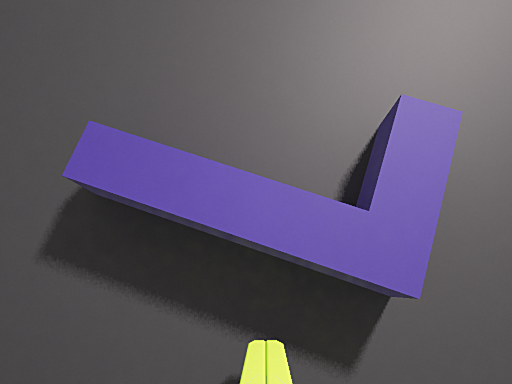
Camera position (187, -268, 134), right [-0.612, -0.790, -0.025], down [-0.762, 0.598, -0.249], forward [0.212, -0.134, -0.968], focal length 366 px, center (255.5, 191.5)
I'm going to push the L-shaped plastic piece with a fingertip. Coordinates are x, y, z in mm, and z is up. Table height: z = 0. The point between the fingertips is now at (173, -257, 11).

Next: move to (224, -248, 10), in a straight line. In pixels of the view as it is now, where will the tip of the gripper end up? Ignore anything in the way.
(153, 237)

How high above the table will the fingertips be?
10 mm

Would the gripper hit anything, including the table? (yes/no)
no
